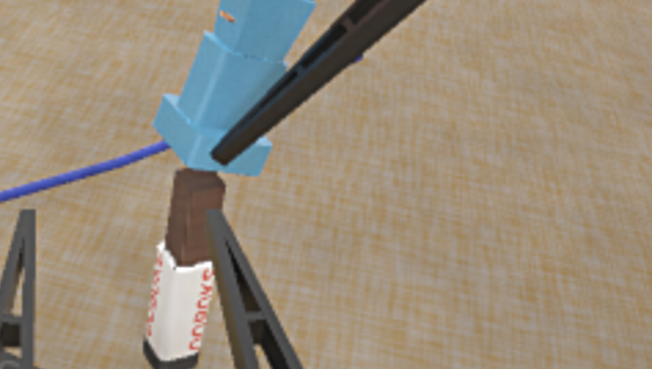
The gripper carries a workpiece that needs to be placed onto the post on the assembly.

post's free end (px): (200, 178)
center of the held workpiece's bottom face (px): (205, 150)
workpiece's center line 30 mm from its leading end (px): (250, 40)
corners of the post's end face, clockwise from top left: (173, 170), (208, 163), (228, 186), (191, 193)
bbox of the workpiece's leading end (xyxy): [149, 123, 261, 178]
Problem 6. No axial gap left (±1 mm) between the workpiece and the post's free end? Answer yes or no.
no
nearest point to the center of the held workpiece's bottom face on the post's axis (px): (205, 150)
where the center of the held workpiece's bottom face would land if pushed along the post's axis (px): (200, 178)
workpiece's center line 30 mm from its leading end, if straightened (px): (221, 41)
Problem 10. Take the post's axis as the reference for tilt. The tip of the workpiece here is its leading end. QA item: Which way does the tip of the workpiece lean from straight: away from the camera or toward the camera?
The tip leans 12° toward the camera.
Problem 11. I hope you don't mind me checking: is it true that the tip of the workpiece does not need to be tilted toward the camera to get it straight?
Yes
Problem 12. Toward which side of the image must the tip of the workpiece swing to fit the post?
Right
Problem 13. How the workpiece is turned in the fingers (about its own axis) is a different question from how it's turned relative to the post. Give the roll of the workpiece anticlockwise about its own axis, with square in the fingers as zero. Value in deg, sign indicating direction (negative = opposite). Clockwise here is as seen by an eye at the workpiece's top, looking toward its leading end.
11
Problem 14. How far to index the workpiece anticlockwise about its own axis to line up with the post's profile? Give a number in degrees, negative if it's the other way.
3
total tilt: 17°
